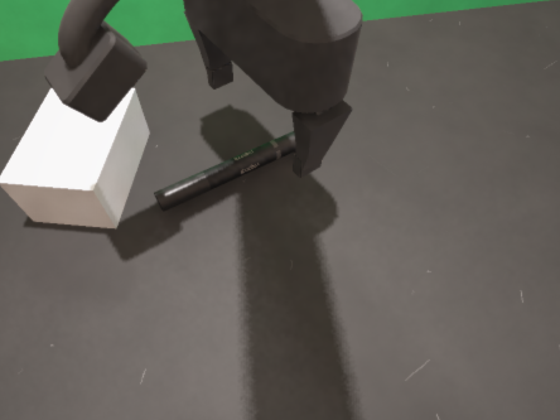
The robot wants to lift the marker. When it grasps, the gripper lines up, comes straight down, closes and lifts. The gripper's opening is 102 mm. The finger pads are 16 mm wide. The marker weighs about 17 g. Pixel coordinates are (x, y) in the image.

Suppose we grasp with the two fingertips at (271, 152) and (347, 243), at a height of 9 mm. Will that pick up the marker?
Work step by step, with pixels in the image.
Way in: a finger hits the marker at (261, 149).
Answer: No
